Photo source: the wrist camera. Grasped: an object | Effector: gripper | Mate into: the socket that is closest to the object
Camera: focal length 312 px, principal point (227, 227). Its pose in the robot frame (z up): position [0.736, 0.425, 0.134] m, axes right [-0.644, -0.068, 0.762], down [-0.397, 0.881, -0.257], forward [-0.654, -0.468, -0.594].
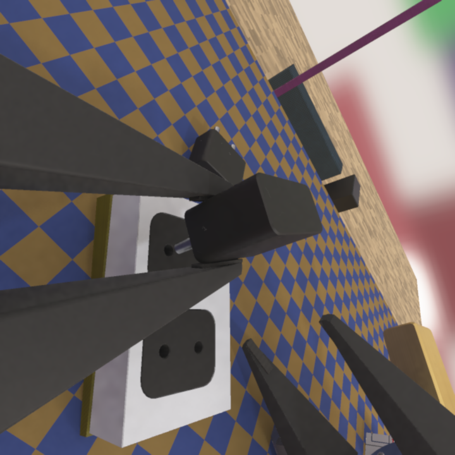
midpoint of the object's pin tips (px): (194, 247)
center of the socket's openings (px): (185, 253)
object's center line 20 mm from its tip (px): (231, 232)
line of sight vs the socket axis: 43°
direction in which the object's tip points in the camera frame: [-0.75, 0.33, 0.57]
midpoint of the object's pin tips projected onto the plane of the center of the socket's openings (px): (175, 251)
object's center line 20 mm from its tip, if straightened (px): (232, 240)
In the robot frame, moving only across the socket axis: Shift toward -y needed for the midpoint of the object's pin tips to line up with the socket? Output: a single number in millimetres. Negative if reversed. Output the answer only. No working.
1.3
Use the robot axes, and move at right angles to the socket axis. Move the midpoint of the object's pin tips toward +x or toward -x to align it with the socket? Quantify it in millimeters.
-x, 6.1 mm
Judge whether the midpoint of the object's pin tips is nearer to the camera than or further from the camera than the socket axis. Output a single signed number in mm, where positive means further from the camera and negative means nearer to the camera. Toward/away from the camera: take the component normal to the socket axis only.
-6.0
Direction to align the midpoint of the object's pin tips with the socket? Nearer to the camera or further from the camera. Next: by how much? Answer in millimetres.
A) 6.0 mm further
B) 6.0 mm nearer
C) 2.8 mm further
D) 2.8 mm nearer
A
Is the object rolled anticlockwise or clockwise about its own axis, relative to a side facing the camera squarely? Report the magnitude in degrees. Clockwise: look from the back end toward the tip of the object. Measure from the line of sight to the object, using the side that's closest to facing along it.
clockwise, 12°
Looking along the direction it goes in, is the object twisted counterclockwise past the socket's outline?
Yes.
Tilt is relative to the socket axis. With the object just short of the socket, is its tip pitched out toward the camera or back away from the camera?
Out toward the camera
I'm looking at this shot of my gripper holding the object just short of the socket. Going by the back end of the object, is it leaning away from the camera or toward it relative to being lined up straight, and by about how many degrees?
Away from the camera, 2°
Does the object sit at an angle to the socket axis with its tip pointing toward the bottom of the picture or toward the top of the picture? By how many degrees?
down, 9°
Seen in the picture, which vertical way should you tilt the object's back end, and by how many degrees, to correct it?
Down, 9°
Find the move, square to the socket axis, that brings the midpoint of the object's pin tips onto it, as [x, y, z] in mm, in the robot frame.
[-6.1, -1.3, 0.0]
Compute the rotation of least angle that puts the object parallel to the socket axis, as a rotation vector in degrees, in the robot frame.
[-9, -2, 0]
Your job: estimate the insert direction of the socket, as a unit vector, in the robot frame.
[0.02, -0.08, -1.00]
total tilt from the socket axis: 9°
